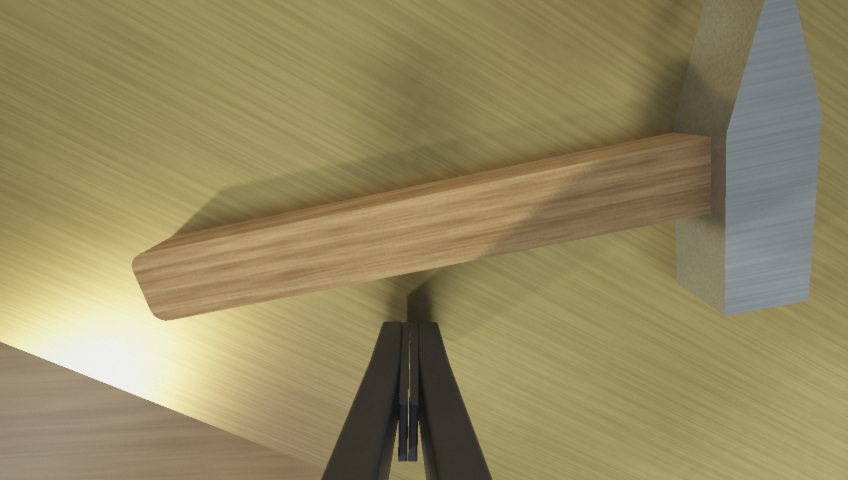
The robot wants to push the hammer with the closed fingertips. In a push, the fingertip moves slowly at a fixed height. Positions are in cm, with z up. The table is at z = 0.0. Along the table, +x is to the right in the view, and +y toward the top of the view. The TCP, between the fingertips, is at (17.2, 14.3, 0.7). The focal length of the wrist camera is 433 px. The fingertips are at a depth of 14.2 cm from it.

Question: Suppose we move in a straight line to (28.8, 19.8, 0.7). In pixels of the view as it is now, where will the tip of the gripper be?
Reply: (800, 177)

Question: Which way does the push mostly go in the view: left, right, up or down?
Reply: right

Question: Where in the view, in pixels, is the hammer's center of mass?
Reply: (704, 180)

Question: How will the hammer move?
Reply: It slides, and turns counterclockwise by about 25° (seen from above).

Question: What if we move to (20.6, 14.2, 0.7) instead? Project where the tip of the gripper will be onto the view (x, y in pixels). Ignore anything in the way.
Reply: (512, 347)

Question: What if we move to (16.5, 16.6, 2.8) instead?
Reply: (379, 312)

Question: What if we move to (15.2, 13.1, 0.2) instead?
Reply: (353, 369)
